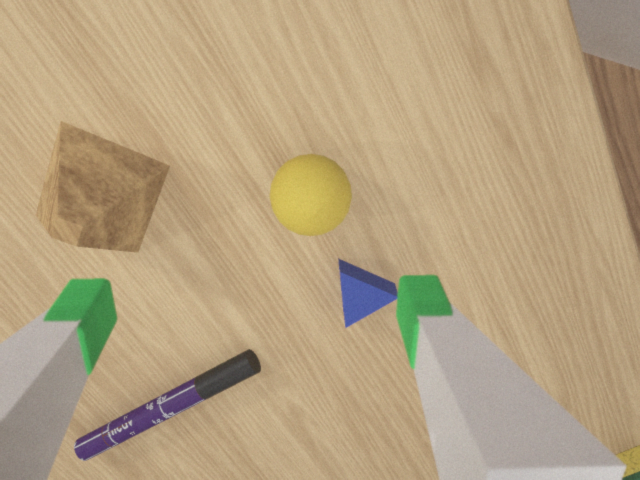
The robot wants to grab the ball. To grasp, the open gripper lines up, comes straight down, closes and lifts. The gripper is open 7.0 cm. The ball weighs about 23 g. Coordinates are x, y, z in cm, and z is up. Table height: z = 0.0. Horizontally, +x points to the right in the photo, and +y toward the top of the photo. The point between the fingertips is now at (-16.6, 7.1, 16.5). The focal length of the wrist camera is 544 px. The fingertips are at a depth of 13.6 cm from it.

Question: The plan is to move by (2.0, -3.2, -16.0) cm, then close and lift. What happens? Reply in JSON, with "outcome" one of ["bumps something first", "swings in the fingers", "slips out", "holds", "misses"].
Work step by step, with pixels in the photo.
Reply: Open fingertips: (251, 183) and (381, 182)
Their height above the table: 0.5 cm
Way in: clear.
The fingers overlap it by 3.7 cm from their tips.
Width at the pads: 4.2 cm
Once gripped, the pads press on it head-on.
Weight: about 23 g
Center of mass: (310, 195), 0.1 cm horizontally from the middle of where it's gripped
The pads can hold that.
Answer: {"outcome": "holds"}
